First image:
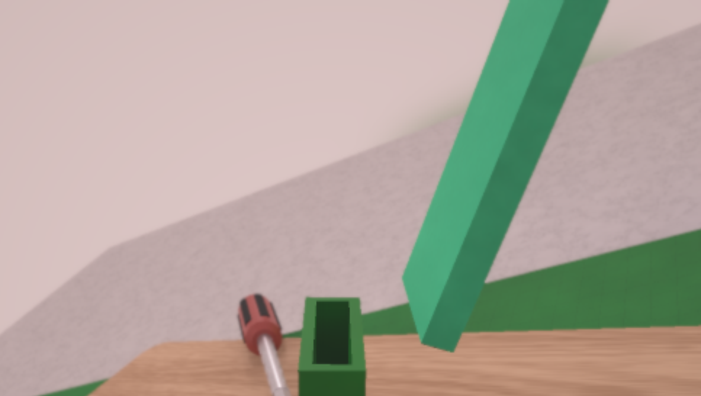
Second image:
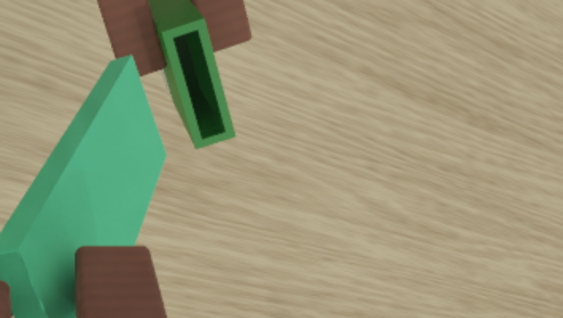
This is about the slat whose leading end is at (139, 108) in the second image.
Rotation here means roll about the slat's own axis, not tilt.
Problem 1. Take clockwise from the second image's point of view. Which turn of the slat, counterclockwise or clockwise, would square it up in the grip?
clockwise

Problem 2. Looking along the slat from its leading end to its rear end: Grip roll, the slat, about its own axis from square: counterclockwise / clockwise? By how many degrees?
clockwise, 21.8°
